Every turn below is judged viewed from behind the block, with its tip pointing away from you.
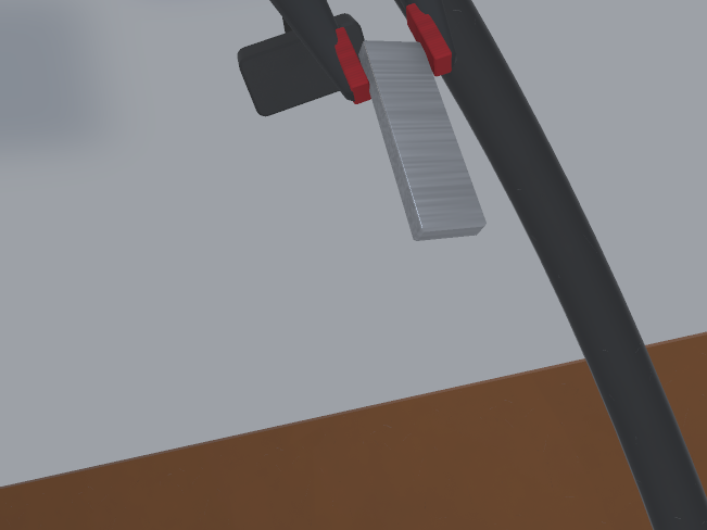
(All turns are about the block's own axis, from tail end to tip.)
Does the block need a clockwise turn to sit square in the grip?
Yes

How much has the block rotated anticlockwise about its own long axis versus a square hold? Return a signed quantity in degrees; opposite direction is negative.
22
